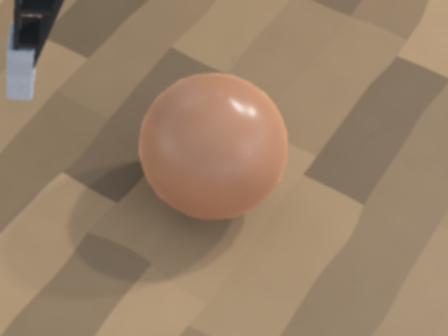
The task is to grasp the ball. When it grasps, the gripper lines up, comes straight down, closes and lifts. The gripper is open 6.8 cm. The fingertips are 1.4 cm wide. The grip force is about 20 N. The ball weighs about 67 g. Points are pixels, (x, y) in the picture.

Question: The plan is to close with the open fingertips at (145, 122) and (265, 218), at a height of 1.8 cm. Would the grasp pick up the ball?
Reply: Yes
